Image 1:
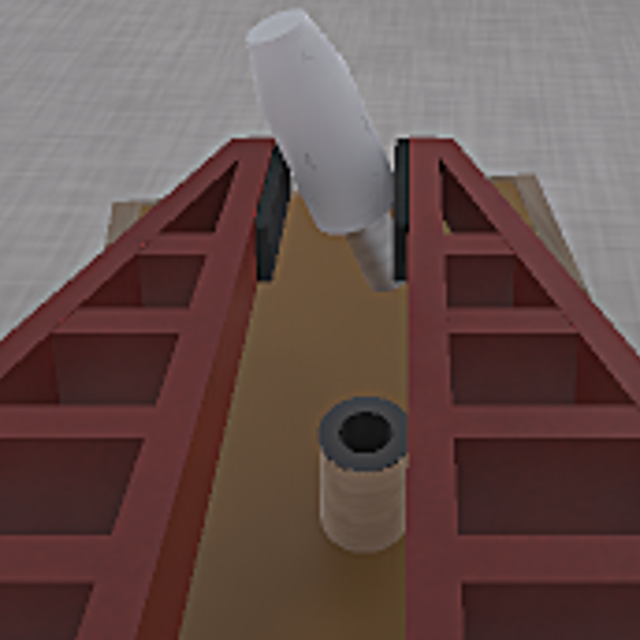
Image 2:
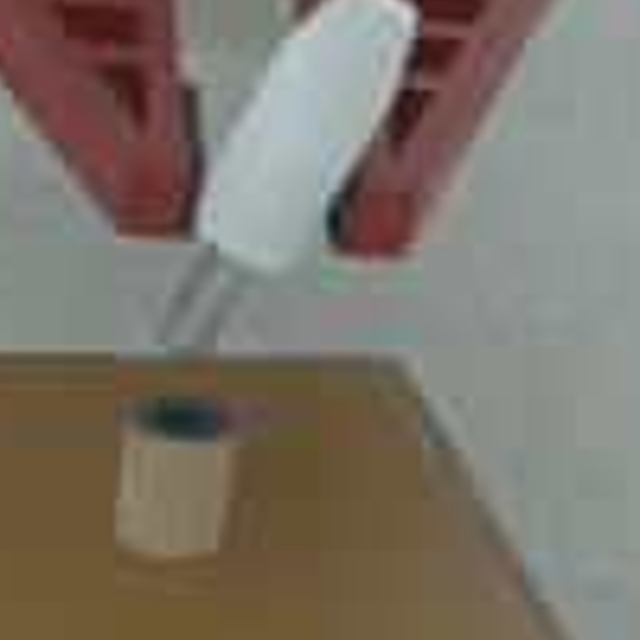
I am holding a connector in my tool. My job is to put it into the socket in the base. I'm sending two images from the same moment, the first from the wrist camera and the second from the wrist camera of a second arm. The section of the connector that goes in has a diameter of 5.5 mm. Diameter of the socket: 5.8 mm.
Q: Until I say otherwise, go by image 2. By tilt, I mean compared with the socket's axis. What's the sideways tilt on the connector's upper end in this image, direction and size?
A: Right, 21°

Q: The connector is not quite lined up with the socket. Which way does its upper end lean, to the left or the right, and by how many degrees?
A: To the right, 21°

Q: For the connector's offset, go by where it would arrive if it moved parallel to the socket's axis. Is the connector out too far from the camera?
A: No

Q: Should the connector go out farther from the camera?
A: Yes
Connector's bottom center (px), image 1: (392,280)
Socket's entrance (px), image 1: (365,432)
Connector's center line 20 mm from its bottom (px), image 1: (326,136)
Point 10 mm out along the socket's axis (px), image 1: (365,360)
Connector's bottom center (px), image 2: (178,345)
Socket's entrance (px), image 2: (183,419)
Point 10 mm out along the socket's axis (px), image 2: (197,320)
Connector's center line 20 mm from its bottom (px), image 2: (294,147)
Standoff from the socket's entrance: 12.1 mm
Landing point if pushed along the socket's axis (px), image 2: (160,468)
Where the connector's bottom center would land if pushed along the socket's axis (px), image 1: (391,363)
